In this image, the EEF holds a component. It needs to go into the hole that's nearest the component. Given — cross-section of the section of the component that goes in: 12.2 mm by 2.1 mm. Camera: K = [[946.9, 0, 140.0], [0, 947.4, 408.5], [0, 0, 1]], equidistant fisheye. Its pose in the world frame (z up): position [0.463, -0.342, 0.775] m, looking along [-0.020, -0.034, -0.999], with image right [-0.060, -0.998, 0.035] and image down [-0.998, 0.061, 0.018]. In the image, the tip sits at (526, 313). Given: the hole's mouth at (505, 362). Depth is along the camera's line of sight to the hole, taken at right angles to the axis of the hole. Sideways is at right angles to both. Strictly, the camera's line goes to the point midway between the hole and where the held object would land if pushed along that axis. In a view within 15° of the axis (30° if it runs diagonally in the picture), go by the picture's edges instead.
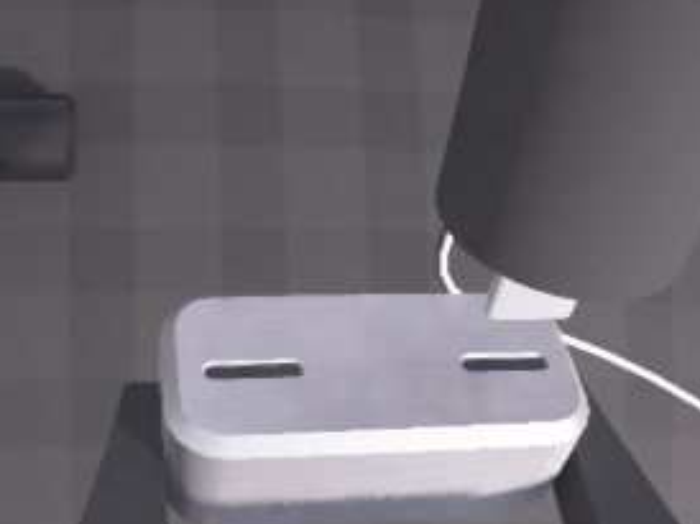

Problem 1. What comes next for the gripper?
It's lined up and straight, so push it straight in.
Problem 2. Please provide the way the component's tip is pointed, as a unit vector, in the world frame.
[-0.63, 0.00, -0.78]
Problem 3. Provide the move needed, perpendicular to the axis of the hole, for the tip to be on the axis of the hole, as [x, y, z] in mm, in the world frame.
[0.0, 0.1, 0.0]
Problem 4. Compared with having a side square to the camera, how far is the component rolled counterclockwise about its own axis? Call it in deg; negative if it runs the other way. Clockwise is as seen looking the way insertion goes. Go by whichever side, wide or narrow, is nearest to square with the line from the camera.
34
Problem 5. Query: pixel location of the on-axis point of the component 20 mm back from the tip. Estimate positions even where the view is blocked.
(574, 189)
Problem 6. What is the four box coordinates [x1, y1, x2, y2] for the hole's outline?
[460, 354, 549, 370]
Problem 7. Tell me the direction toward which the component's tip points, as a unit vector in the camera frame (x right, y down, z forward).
[0.01, 0.61, 0.79]
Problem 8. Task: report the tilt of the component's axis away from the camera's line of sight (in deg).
48°
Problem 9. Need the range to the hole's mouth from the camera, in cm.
12.8 cm
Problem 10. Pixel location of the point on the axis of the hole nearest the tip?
(526, 312)
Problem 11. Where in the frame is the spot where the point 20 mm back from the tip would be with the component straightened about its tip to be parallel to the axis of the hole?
(574, 189)
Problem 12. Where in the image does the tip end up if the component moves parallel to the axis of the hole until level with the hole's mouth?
(506, 362)
